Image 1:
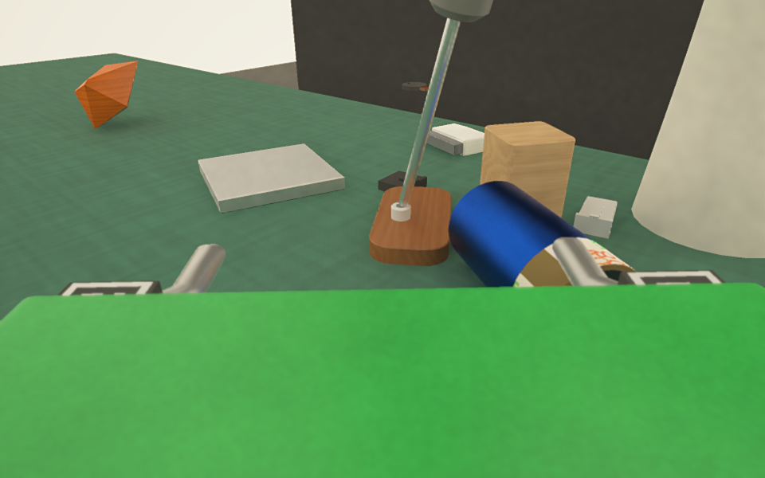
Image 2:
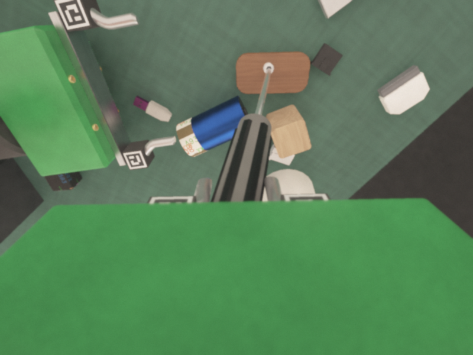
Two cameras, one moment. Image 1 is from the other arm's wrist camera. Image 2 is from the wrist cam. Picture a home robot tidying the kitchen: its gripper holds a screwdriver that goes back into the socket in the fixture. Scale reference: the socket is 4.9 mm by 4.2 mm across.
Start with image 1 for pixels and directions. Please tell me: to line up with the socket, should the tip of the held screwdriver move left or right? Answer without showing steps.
Left
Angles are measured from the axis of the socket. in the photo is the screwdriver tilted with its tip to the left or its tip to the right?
left
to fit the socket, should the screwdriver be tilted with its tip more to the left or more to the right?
right
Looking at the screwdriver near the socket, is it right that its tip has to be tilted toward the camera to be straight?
Yes
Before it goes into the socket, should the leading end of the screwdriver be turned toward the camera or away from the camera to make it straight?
toward
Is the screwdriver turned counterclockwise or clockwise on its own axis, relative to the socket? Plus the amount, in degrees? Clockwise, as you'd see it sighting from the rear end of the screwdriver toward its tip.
Hard to tell from this view: probably between 50.0° clockwise and 8.0° clockwise. A closer look or another angle would help.
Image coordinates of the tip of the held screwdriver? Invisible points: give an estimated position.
(403, 204)
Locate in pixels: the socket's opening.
(400, 205)
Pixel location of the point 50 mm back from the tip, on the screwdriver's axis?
(433, 94)
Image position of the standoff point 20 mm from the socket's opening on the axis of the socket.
(401, 160)
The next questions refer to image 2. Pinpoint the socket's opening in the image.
(268, 69)
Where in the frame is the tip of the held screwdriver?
(269, 70)
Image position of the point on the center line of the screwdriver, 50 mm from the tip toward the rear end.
(261, 101)
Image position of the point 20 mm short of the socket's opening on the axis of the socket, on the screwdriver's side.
(271, 73)
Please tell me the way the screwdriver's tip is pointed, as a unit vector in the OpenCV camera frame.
[0.20, -0.71, 0.68]
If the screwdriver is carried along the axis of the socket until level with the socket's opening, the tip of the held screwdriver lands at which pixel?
(268, 70)
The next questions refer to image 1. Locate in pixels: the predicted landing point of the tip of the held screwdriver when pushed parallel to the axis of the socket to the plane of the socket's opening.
(403, 205)
